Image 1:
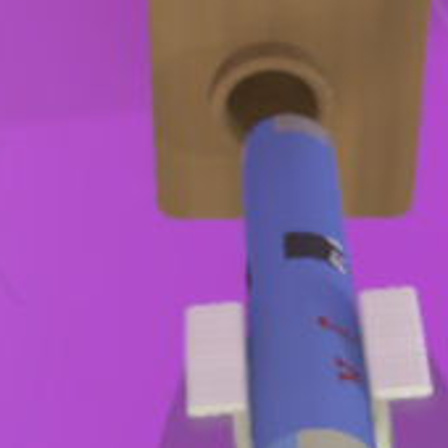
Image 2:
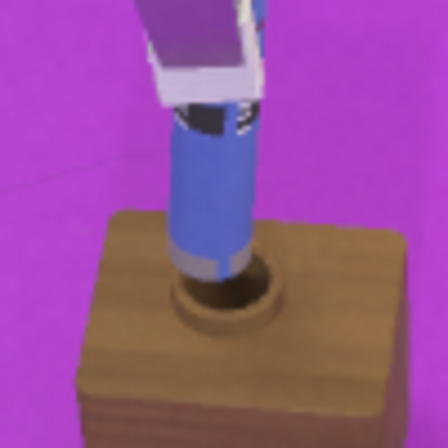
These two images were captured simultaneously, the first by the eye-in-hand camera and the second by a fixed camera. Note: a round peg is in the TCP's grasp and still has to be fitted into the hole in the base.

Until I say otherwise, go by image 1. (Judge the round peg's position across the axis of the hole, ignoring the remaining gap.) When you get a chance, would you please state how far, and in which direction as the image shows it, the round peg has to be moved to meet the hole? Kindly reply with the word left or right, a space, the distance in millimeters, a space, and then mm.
left 1.6 mm

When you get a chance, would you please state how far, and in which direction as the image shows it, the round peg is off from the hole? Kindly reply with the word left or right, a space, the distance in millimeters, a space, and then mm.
right 1.6 mm

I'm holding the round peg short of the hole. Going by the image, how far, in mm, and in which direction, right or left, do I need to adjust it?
1.6 mm, left

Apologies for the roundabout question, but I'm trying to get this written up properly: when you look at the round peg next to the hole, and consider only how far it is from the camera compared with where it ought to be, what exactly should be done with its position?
Move it closer to the camera

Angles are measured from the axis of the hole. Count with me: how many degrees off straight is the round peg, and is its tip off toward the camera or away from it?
5.0 degrees, away from the camera.
